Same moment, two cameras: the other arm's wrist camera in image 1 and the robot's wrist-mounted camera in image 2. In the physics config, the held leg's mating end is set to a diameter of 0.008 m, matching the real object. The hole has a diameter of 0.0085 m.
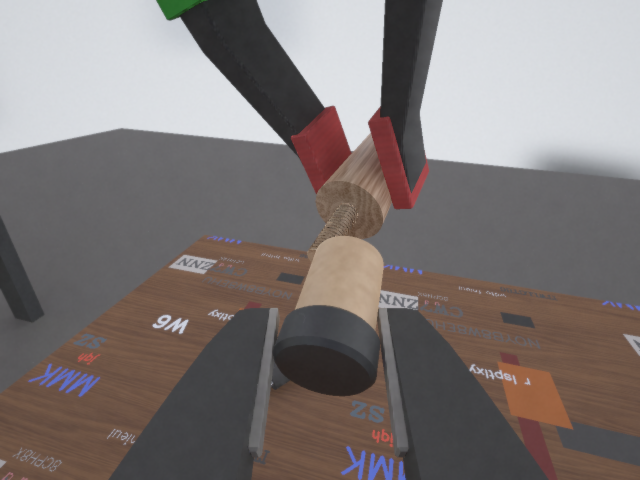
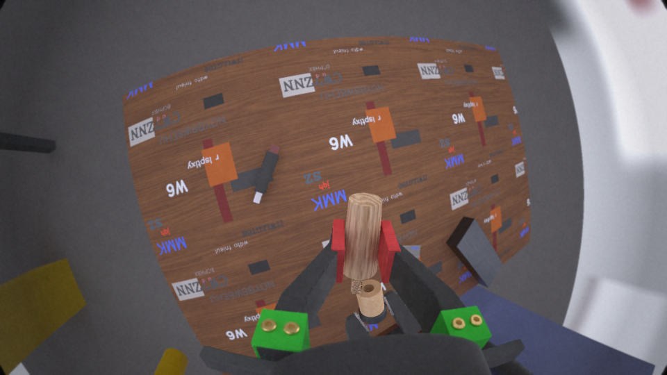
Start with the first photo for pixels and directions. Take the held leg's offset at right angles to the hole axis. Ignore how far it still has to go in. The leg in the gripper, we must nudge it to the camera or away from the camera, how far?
To the camera, 3.6 mm.

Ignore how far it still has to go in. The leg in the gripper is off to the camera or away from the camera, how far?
Away from the camera, 3.6 mm.

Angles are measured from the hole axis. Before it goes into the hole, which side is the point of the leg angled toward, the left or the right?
It's angled toward the left.

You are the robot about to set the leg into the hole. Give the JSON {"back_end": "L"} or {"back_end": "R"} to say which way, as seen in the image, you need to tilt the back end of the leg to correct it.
{"back_end": "L"}

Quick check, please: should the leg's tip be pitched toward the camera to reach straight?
Yes

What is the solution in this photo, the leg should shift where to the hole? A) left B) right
B

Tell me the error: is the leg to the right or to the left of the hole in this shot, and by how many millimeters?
To the left, 8.9 millimeters
